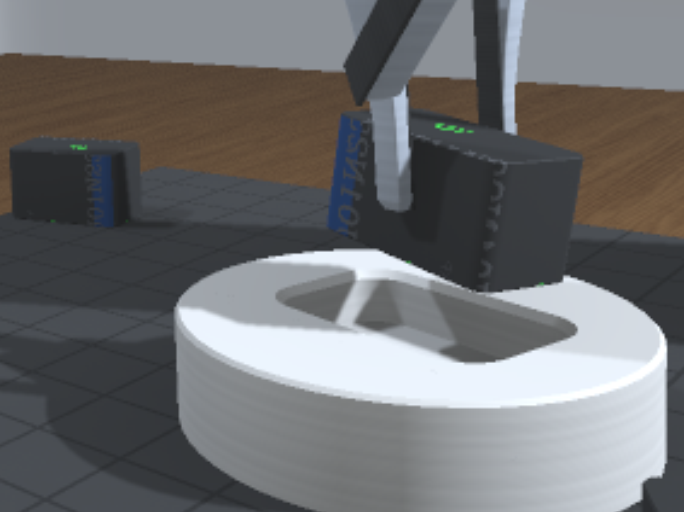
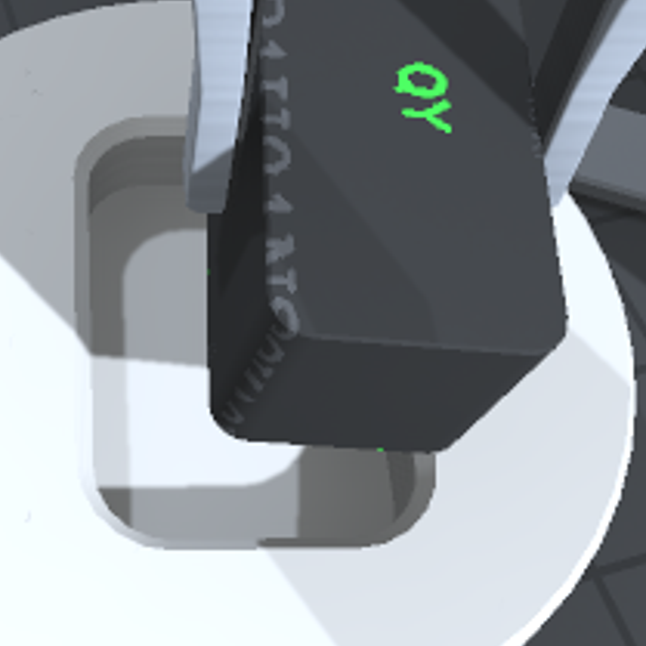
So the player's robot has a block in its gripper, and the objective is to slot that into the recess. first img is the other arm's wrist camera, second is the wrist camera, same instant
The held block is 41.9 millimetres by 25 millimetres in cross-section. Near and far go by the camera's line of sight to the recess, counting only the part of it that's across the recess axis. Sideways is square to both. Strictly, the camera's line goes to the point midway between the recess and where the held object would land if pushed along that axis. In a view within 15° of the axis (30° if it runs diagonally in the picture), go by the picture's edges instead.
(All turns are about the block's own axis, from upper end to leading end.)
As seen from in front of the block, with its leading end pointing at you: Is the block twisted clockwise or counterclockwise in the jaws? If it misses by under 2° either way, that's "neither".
Counterclockwise
